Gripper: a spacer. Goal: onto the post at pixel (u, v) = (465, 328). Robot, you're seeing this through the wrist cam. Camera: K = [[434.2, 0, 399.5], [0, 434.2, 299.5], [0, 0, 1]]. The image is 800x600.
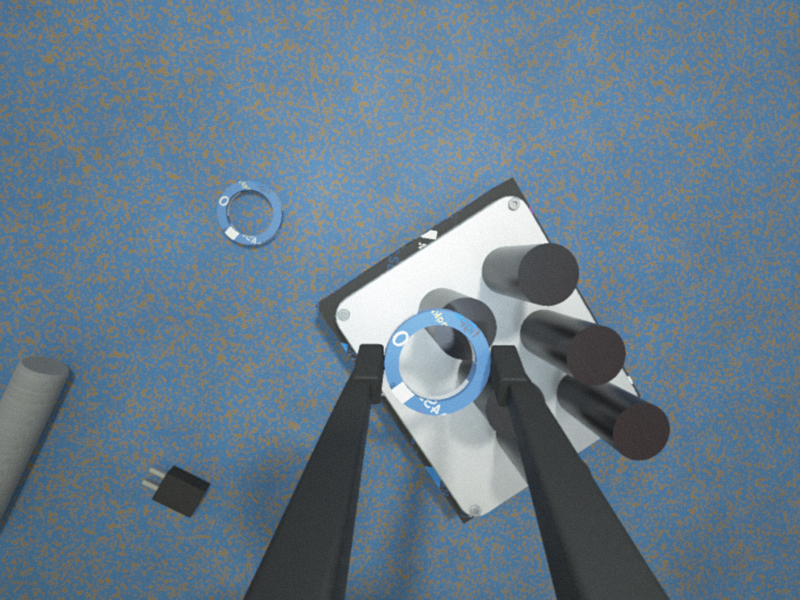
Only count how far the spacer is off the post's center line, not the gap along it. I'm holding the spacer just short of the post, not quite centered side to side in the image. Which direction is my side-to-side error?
Leftward.
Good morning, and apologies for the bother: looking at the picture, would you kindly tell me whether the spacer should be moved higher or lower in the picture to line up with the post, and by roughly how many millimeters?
Higher, by 7.0 mm
